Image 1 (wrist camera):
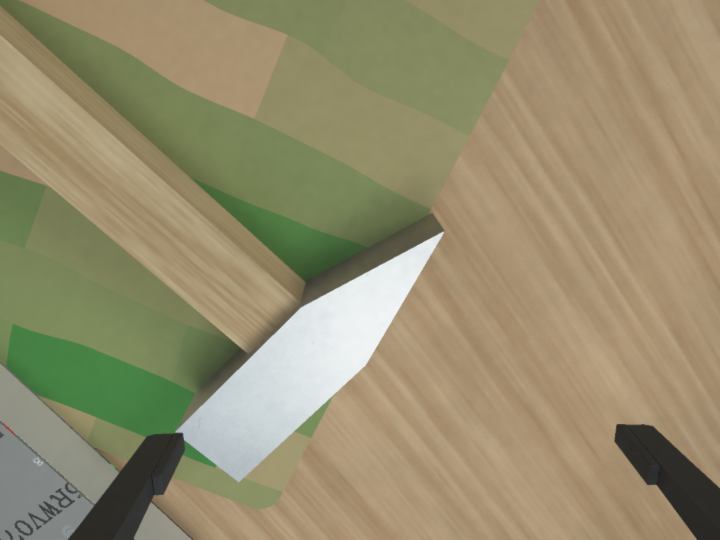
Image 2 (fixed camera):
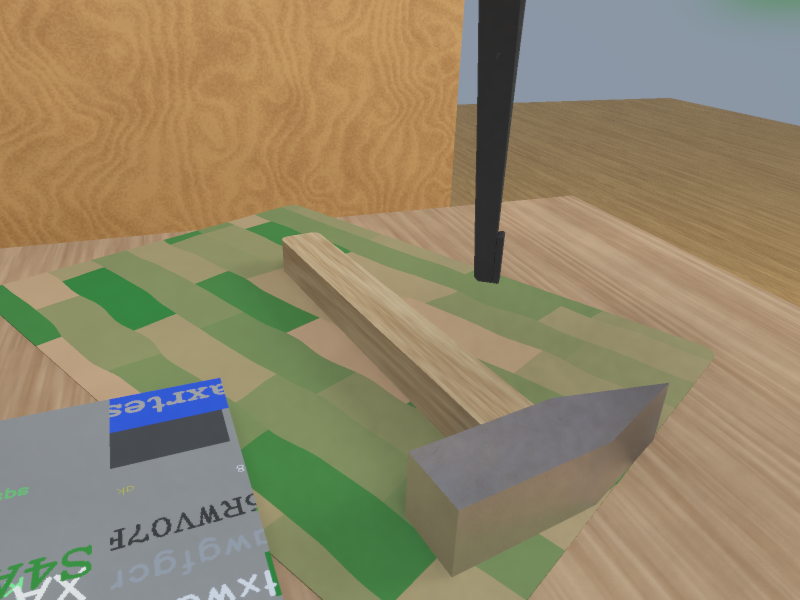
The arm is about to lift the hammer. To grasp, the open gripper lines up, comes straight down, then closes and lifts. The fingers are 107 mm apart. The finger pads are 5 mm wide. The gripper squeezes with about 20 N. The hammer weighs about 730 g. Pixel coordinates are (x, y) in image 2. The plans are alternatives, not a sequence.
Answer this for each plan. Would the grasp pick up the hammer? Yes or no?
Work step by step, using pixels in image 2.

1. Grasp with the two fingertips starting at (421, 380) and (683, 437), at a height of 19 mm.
Way in: clear.
The fingers overlap it by 11 mm from their tips.
They meet a corner or a slope.
That's too steep for friction to hold.
Answer: No

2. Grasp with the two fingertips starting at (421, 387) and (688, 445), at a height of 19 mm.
Way in: clear.
The fingers overlap it by 11 mm from their tips.
They meet a corner or a slope.
That's too steep for friction to hold.
Answer: No
